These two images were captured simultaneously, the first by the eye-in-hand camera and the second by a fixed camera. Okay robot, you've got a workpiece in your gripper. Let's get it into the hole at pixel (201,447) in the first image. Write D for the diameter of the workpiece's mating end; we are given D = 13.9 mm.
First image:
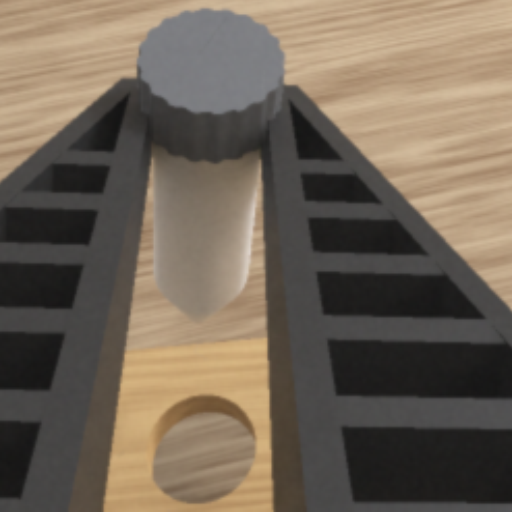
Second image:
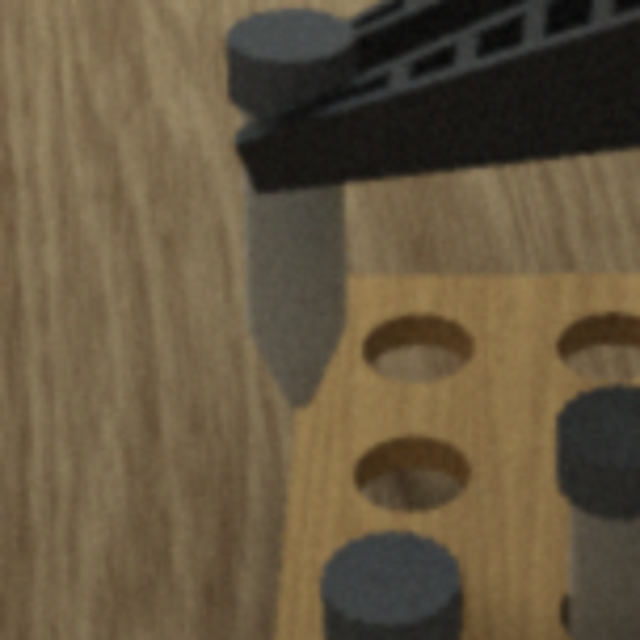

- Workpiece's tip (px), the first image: (198, 313)
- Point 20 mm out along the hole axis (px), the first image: (186, 382)
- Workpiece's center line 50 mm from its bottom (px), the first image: (210, 95)
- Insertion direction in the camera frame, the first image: [0.04, 0.74, 0.68]
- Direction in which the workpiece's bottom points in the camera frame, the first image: [-0.10, 0.73, 0.68]
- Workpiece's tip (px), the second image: (299, 402)
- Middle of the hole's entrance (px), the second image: (412, 473)
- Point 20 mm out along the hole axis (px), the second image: (408, 360)
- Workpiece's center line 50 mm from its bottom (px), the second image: (291, 77)
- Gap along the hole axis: 12 mm
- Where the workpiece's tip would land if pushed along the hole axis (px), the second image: (302, 470)
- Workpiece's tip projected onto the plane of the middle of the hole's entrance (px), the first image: (206, 353)
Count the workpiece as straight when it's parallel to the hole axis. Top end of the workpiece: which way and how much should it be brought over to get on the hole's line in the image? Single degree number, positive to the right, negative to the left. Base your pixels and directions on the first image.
-7°
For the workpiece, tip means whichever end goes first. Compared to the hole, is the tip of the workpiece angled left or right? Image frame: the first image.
Left.
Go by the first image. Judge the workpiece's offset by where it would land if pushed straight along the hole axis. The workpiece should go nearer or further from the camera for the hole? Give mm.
Nearer, 15 mm.
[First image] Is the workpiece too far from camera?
Yes
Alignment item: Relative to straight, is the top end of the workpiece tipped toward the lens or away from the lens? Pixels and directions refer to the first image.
The top end is tipped 2° toward the lens.
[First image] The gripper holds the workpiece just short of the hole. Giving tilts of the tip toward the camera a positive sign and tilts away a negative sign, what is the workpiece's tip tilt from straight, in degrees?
-2°
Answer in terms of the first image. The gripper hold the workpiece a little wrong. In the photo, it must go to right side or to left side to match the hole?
Left side
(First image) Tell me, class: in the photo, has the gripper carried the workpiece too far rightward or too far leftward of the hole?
It has carried it too far rightward.
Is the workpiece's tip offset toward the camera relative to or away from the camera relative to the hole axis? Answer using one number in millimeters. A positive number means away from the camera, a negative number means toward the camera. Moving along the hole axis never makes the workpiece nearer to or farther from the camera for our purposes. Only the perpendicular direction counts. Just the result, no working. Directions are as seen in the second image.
2
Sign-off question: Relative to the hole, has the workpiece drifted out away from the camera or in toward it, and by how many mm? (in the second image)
Out away from the camera, 2 mm
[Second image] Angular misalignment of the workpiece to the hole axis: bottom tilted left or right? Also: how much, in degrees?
Left, 1 degree
